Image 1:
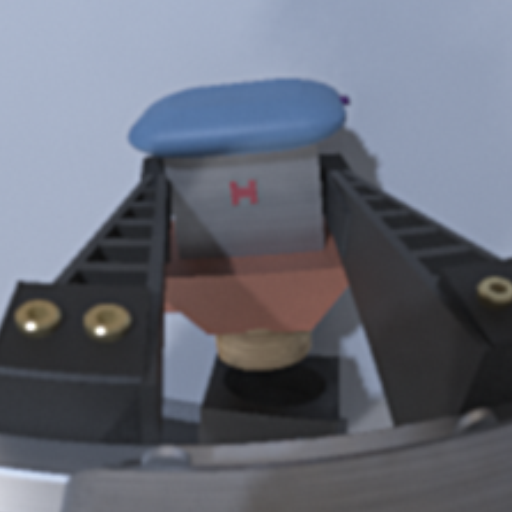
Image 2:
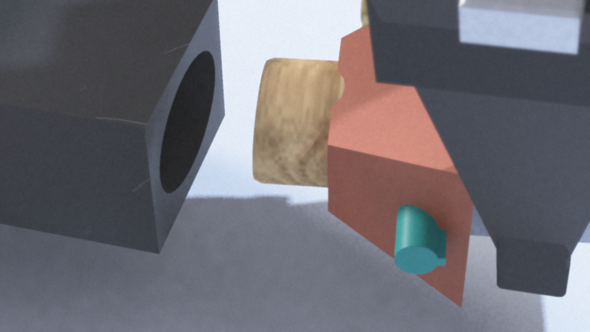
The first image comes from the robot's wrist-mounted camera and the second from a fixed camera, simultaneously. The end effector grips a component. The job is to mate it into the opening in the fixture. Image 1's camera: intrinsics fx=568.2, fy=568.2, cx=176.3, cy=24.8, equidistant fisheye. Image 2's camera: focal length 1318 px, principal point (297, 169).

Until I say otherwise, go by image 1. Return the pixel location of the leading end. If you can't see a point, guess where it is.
(264, 350)
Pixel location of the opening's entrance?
(274, 382)
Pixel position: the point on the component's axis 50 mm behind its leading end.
(245, 180)
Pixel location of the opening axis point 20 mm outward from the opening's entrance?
(282, 327)
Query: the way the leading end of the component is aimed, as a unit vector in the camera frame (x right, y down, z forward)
[0.14, 0.98, 0.11]
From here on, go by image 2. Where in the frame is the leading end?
(261, 118)
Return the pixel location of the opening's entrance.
(188, 120)
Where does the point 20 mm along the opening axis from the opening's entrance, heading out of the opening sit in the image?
(308, 141)
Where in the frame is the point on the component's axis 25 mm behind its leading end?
(415, 128)
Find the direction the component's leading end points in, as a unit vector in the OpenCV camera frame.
[-0.99, -0.06, 0.09]
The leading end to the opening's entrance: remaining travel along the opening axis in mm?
11.1 mm
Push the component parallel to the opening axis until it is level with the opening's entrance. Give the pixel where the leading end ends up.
(196, 107)
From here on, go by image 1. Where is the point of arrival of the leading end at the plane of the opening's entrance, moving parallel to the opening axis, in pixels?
(260, 379)
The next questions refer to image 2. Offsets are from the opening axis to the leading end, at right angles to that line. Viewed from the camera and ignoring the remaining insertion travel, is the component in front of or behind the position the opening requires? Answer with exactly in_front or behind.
behind
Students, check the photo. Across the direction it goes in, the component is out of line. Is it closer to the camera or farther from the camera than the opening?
Farther
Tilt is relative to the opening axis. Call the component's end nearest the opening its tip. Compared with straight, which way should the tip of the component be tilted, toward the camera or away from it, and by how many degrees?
Away from the camera, 6.7°
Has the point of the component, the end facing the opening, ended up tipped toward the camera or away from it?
Toward the camera
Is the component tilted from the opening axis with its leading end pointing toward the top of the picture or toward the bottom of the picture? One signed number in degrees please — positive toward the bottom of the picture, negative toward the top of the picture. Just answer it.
6.1
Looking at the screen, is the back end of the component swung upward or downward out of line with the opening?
upward
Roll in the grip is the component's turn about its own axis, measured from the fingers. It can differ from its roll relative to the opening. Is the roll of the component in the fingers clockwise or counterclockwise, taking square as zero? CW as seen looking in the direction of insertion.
Clockwise
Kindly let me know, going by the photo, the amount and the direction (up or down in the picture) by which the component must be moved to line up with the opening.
Down, 2.3 mm
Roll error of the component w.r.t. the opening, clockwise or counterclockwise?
Counterclockwise
